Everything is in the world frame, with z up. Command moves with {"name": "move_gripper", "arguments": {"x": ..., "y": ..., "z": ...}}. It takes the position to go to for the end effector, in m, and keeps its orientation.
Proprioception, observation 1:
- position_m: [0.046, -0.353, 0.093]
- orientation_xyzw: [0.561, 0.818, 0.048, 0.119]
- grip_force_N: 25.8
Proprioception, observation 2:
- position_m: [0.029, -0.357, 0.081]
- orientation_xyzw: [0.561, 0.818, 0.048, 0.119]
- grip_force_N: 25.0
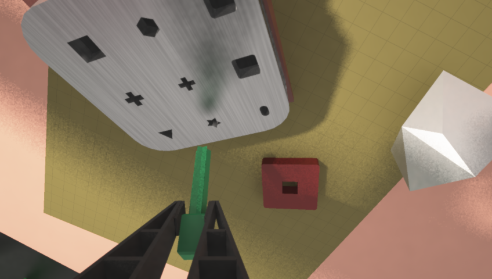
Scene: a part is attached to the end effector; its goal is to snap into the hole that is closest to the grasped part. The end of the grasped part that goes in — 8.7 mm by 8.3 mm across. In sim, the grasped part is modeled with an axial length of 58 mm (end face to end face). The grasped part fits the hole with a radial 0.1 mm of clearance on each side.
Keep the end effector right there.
{"name": "move_gripper", "arguments": {"x": 0.029, "y": -0.357, "z": 0.081}}

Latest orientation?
[0.561, 0.818, 0.048, 0.119]
